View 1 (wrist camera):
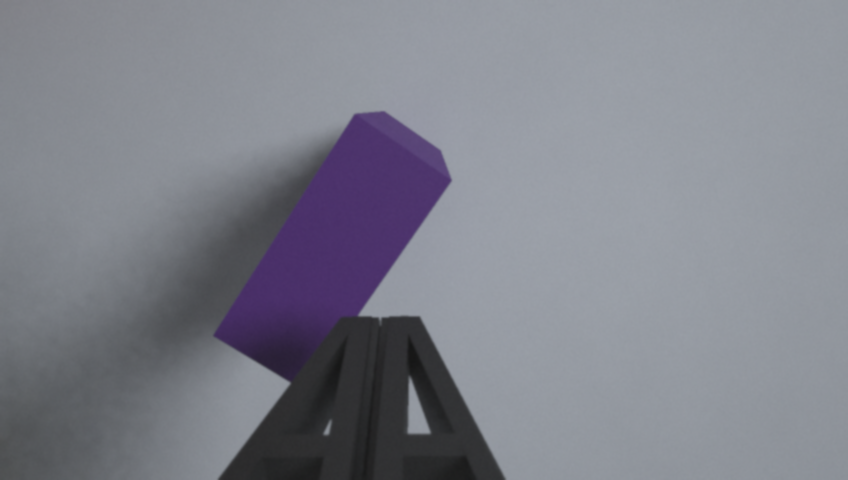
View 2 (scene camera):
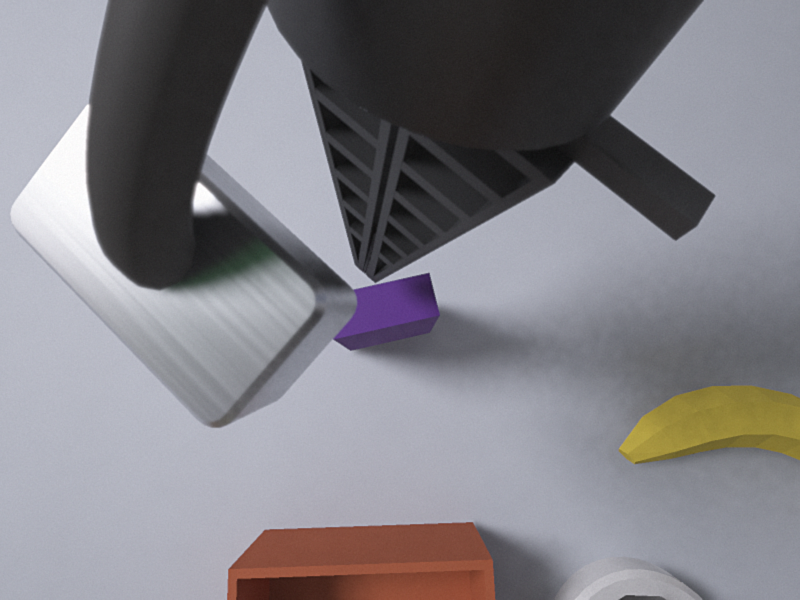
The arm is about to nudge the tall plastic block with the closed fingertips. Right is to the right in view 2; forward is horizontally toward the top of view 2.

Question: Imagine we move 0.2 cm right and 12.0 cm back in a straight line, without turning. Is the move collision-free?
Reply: Yes.
